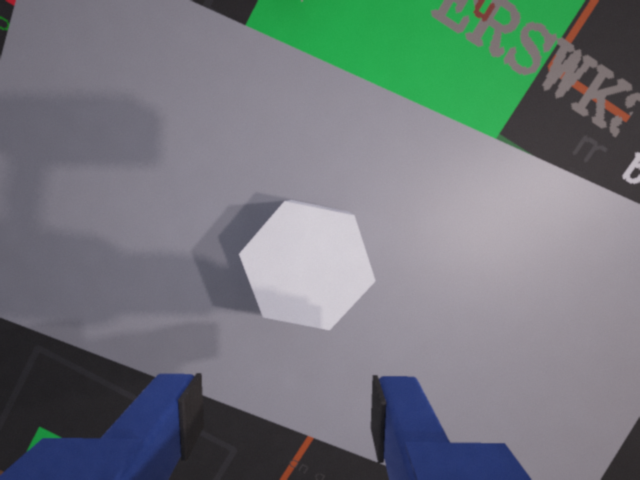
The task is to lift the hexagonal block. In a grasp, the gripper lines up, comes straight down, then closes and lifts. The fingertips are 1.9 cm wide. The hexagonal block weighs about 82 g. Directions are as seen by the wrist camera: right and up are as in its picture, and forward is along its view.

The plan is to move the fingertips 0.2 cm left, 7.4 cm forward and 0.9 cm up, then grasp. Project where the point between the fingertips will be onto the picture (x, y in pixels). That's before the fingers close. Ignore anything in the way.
[297, 316]

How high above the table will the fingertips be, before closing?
1.1 cm

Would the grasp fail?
Yes.

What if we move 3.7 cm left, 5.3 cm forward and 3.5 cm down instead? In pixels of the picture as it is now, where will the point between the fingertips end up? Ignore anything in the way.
[221, 418]

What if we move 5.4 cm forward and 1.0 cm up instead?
[298, 324]

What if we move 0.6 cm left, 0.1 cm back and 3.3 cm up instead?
[269, 299]

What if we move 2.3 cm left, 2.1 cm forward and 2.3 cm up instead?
[233, 315]
